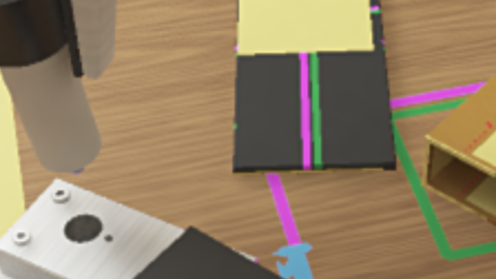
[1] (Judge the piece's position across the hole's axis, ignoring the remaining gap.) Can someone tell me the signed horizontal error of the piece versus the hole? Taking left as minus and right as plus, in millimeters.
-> +2.2 mm

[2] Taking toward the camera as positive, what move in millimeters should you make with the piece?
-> 10.6 mm

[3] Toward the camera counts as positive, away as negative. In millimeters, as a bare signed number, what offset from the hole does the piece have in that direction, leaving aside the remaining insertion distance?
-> -10.6

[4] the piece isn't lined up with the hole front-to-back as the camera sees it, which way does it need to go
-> forward, toward the camera

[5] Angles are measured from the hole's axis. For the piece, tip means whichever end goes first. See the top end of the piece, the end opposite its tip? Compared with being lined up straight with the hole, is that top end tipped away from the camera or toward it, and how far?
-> Toward the camera, 5 degrees.

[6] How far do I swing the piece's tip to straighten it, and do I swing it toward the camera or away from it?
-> 5°, toward the camera

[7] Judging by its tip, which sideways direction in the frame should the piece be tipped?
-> Left

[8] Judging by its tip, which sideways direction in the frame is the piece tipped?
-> Right
